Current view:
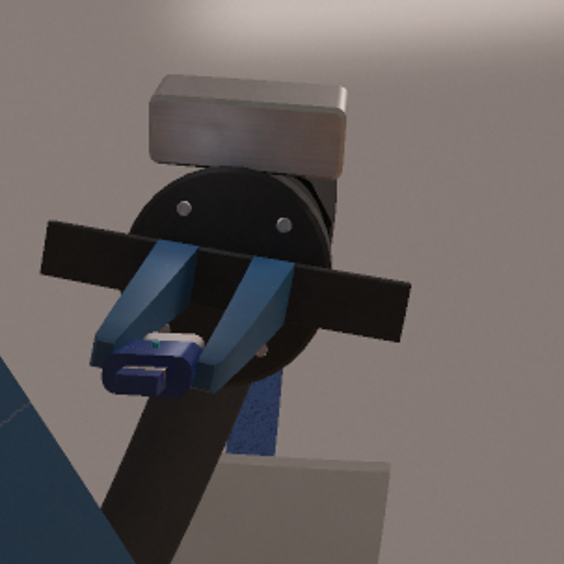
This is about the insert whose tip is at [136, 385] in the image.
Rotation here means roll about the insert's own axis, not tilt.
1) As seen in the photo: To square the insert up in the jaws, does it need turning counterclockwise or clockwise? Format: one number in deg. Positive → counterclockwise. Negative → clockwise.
-9
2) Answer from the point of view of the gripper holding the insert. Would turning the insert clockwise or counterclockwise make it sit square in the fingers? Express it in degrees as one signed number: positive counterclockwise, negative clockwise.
9
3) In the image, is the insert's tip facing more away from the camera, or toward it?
toward
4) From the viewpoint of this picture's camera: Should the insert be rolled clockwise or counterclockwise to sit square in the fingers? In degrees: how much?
clockwise, 9°
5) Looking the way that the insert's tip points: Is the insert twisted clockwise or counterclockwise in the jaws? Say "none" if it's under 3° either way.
clockwise
